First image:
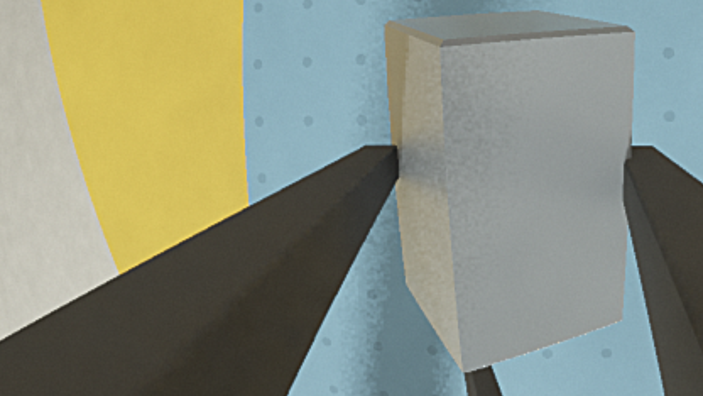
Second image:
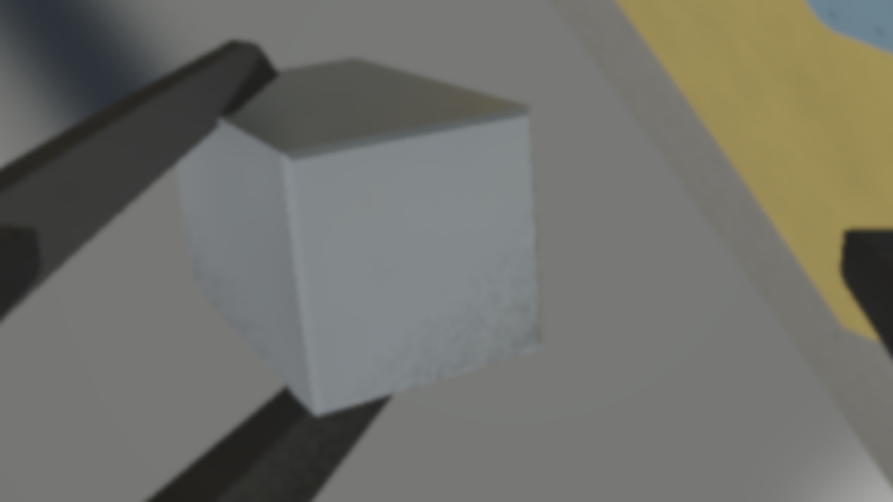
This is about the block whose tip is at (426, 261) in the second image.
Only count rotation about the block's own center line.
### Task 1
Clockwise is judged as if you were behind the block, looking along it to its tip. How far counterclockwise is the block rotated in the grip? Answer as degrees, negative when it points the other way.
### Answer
30
